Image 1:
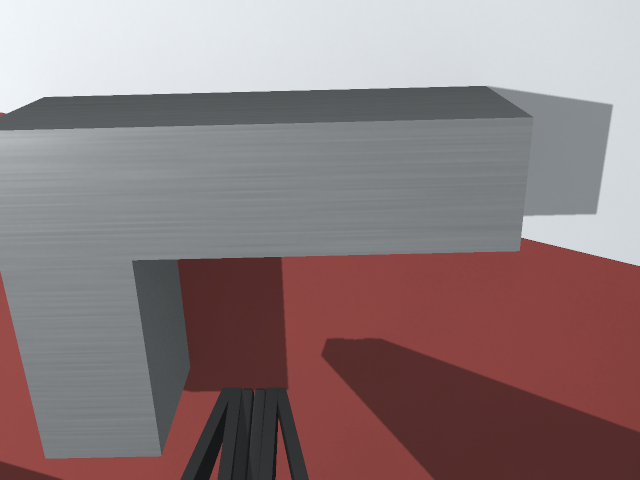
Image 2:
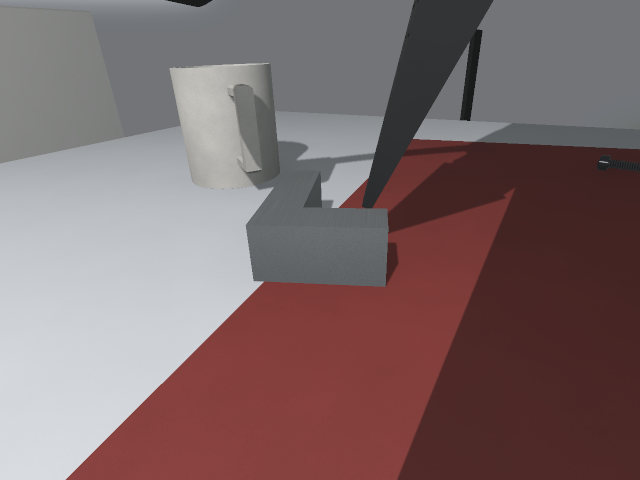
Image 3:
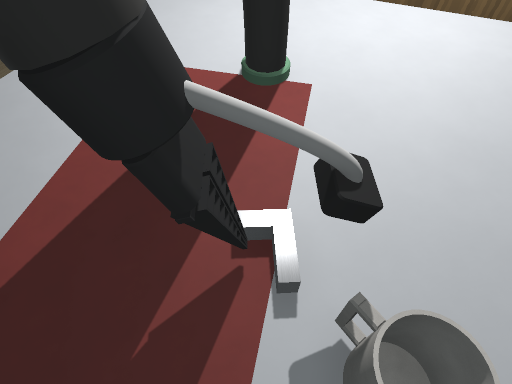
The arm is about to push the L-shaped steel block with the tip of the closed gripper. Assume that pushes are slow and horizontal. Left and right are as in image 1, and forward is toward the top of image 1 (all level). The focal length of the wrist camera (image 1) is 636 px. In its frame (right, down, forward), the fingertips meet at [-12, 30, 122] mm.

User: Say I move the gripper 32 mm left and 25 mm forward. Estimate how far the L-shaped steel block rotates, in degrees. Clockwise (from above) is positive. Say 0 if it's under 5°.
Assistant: 26
